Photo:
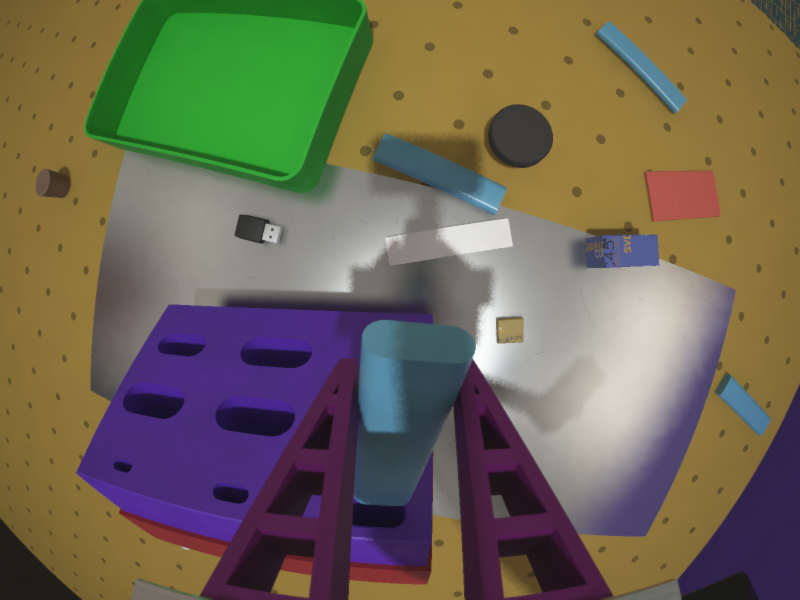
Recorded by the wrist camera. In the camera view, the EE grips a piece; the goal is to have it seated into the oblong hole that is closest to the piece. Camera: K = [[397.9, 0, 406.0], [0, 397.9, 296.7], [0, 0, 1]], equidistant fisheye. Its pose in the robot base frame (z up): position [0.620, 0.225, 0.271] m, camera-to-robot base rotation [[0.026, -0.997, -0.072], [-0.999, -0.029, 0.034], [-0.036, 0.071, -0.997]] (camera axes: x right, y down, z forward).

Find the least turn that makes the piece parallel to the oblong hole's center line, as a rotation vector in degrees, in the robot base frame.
[-4, 3, 6]
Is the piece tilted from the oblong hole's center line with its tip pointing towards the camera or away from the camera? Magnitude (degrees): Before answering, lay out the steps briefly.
Tip at (382, 493)
50 mm back along its center line: (396, 437)
If it were straight, that would be at (373, 427)
The difference has a component of 13.3 px towards the camera
At about 3.17 px/mm, that's 13.3 / 3.17 = 4.2 mm
Its back end leans asin(4.2 / 50) = 5° that way, so its tip points away from the camera
Final answer: 5° away
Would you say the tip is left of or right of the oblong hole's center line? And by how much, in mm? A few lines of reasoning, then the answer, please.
Tip at (382, 493), oblong hole at (374, 511)
Gap along the axis ≈ 12.0 mm
Pushed straight in, it lands at (383, 504)
Its miss has a component of 10.1 px right
Scale that way ≈ 2.52 px/mm
Offset = 10.1 / 2.52 = 4.0 mm
Final answer: 4.0 mm right
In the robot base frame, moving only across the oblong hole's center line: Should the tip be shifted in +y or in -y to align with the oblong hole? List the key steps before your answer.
Move right ≈ -4.0 mm, along [0.14, -0.97, -0.19]
Move away from the camera ≈ -2.6 mm, along [0.57, 0.24, -0.78]
y: -4.0 × -0.97 + -2.6 × 0.24 = 3.3 mm
Final answer: +y
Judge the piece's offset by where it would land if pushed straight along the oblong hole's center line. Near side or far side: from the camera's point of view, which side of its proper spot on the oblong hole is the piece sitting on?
Far side
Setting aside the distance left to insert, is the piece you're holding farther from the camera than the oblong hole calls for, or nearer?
Farther
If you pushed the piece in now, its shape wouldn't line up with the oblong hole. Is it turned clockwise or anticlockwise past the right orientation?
It's turned anticlockwise past it.
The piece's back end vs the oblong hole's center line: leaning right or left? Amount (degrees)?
6° right
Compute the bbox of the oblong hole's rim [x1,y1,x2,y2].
[344, 497, 405, 527]
